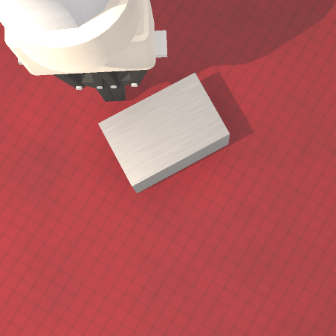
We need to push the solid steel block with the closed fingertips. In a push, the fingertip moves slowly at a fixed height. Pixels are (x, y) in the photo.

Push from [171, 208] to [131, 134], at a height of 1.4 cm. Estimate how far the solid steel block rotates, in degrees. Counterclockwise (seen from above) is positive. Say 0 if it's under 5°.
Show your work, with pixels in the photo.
In the photo, it goes mostly up.
The center of mass is at [165, 134].
The push's line passes left of the center of mass.
Pushing up, left of the center of mass, turns it clockwise.
Answer: -45
